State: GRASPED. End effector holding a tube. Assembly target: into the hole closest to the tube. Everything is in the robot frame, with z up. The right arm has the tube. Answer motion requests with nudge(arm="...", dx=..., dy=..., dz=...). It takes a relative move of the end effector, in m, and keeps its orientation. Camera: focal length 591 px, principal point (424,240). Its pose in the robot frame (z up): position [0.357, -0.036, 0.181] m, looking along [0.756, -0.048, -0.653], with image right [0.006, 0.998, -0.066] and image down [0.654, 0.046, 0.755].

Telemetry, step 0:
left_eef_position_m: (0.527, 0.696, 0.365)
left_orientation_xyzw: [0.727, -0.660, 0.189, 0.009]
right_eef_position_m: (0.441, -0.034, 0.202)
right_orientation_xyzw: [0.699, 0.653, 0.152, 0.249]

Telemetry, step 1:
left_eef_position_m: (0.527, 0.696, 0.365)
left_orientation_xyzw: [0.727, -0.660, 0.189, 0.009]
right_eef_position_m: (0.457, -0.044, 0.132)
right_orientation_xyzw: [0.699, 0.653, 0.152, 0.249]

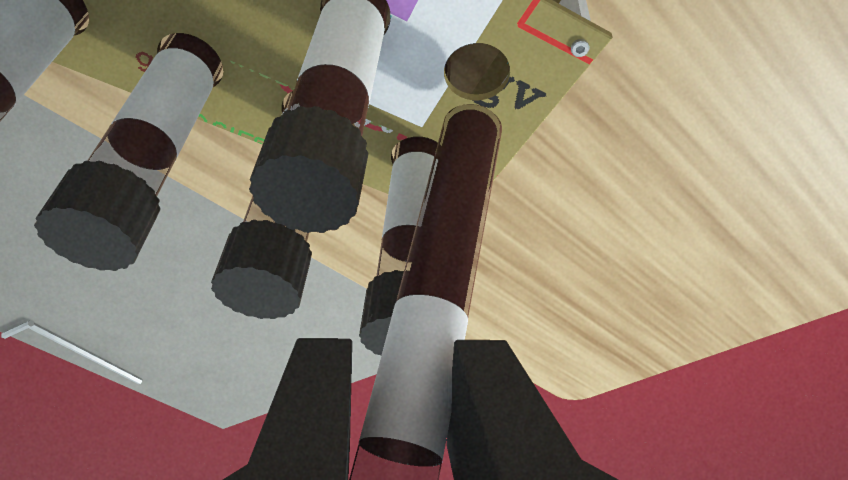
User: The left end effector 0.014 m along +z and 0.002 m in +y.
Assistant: nudge(arm="left", dx=0.000, dy=0.002, dz=0.014)
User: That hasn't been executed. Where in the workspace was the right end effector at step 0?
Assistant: (0.441, -0.034, 0.202)
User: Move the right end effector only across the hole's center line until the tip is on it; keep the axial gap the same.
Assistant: nudge(arm="right", dx=-0.008, dy=0.000, dz=0.000)
